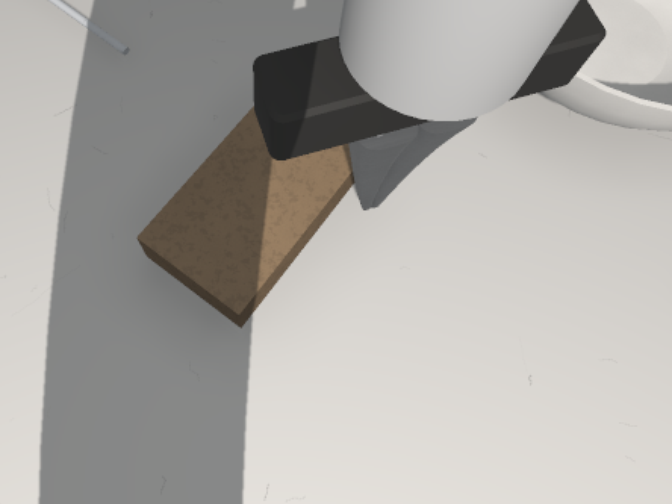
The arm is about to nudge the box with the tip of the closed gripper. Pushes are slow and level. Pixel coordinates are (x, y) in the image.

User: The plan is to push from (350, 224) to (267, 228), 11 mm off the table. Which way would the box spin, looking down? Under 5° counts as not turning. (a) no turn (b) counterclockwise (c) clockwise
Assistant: c
